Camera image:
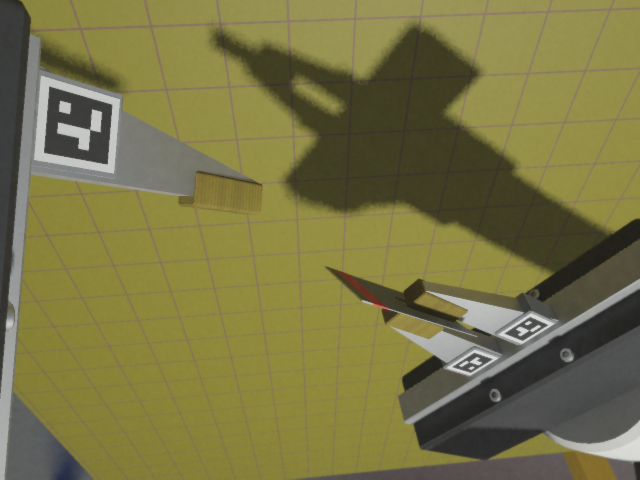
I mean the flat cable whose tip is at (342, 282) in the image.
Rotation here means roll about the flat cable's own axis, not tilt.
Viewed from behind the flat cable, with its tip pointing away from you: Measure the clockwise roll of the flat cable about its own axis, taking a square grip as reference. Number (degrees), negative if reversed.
30

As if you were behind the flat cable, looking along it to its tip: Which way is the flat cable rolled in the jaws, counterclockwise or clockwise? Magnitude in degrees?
Clockwise, 30°
